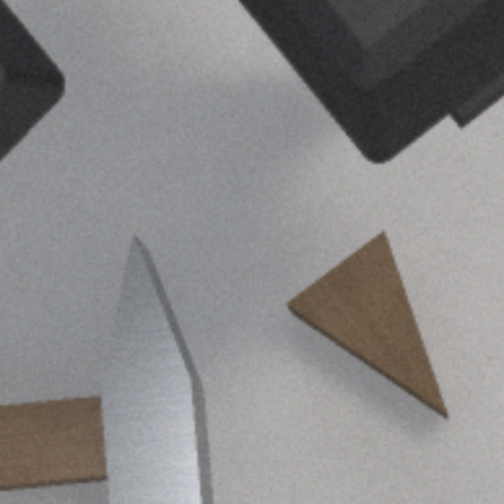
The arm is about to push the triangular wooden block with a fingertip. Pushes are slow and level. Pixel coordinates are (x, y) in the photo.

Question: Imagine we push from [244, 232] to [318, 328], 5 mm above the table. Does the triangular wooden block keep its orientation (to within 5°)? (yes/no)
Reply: no
